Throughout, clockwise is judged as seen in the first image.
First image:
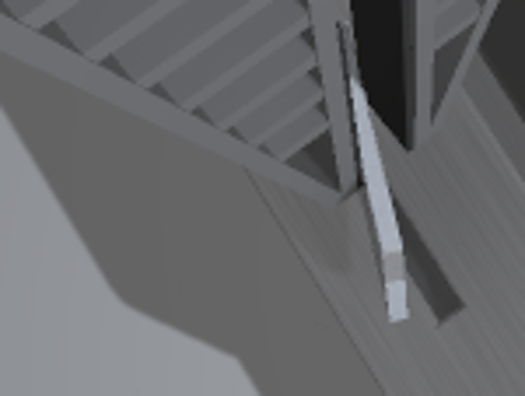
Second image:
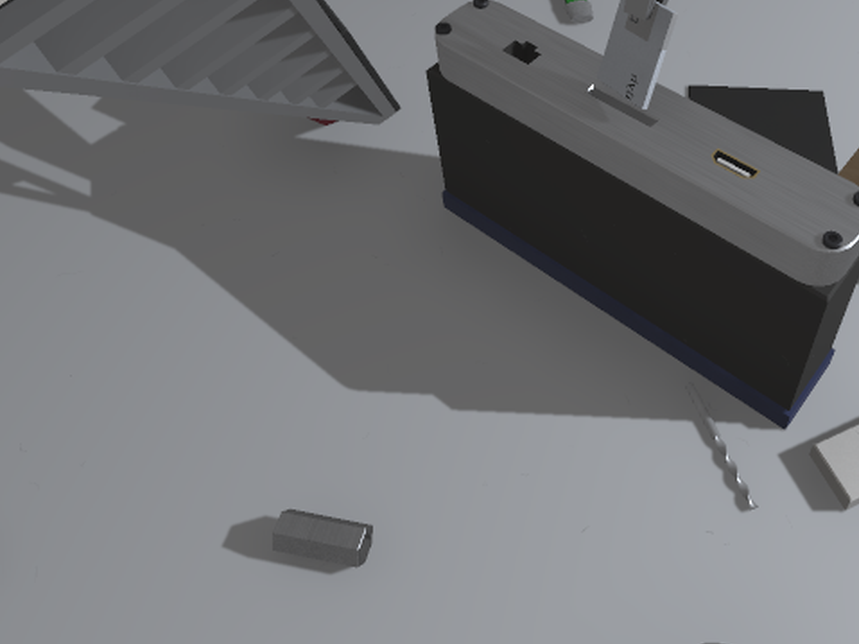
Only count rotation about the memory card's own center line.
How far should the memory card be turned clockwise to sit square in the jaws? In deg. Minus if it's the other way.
-25
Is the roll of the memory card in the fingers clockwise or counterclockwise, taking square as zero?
Clockwise
